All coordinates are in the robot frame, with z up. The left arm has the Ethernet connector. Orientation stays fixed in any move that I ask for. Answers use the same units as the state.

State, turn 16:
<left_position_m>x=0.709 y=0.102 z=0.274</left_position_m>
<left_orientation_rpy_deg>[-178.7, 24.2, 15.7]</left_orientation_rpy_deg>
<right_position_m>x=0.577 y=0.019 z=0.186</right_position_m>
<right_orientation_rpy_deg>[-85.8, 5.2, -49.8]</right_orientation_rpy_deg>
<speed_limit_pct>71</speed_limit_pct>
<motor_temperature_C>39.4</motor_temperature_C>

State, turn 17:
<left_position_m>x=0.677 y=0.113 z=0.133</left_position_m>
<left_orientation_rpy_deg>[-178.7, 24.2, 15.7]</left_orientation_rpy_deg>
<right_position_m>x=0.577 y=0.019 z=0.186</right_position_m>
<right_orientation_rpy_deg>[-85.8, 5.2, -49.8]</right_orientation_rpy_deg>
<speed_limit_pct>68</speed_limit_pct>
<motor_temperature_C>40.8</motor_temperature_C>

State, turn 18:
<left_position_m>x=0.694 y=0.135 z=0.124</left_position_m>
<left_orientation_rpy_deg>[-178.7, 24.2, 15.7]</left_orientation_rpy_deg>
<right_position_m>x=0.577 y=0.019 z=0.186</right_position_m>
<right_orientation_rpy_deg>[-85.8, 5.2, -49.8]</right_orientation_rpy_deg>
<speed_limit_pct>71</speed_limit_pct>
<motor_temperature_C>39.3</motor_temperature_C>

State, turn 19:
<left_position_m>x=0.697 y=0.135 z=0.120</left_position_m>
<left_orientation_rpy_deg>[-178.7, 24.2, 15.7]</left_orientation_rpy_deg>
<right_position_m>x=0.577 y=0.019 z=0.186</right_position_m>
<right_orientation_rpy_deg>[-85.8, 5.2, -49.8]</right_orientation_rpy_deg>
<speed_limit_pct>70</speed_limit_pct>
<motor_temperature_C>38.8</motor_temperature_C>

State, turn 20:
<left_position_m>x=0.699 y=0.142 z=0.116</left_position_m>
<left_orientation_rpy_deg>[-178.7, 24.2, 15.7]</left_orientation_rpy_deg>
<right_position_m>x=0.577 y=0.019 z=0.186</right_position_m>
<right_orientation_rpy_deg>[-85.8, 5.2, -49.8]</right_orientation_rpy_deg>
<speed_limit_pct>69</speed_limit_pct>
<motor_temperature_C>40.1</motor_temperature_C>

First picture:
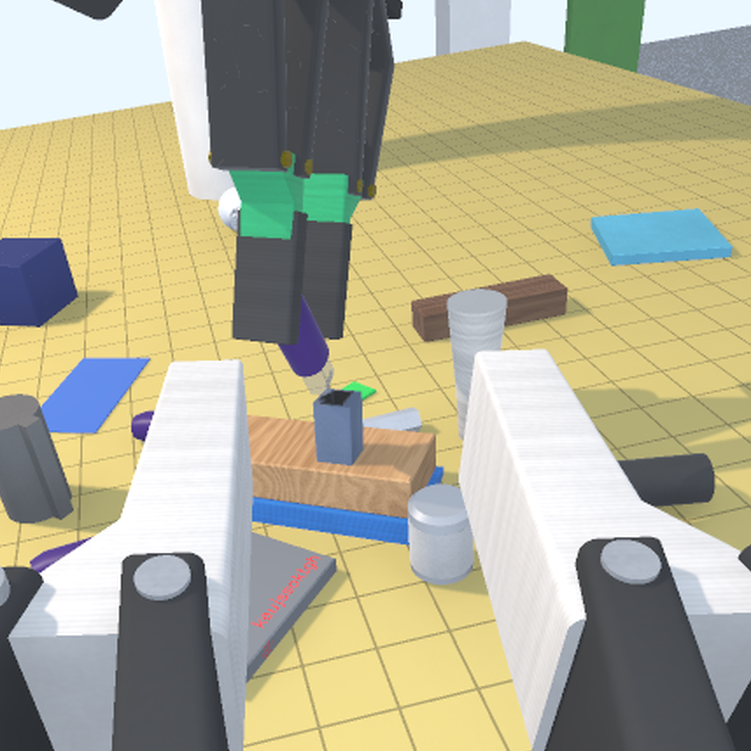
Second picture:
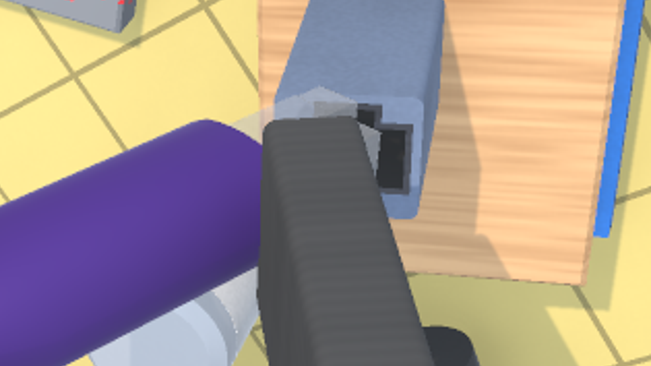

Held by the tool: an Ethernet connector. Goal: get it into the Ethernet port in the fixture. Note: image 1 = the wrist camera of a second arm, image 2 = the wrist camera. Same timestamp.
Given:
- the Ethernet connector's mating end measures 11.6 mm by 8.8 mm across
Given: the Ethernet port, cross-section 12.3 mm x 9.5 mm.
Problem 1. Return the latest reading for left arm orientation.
[-178.7, 24.2, 15.7]
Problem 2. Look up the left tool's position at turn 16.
x=0.709 y=0.102 z=0.274
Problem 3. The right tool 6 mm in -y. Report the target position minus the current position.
x=0.000 y=-0.006 z=0.000
